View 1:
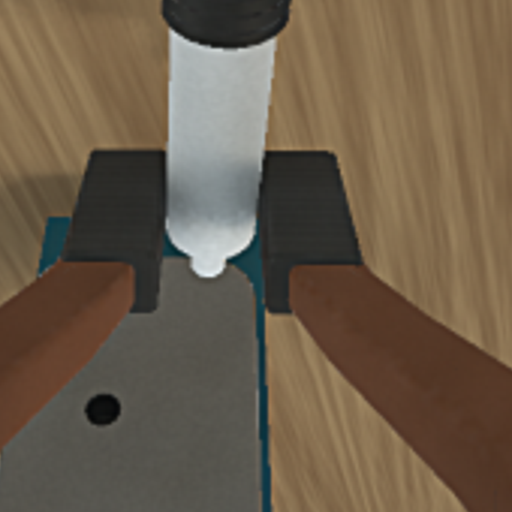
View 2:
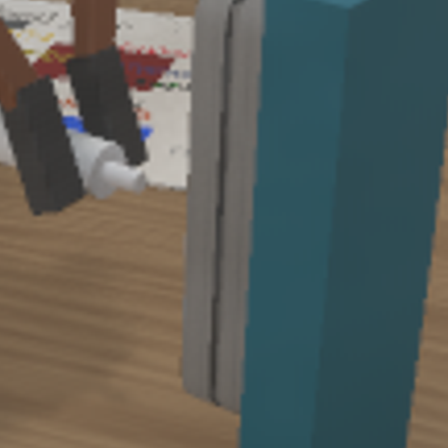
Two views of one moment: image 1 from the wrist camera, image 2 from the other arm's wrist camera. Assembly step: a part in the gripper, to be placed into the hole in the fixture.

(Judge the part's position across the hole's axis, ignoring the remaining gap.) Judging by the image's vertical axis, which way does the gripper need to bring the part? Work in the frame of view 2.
Down
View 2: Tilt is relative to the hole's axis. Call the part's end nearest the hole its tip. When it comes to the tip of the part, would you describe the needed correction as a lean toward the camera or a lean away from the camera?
Away
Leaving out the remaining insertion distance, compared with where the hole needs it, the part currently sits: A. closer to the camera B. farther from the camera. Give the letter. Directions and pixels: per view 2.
B
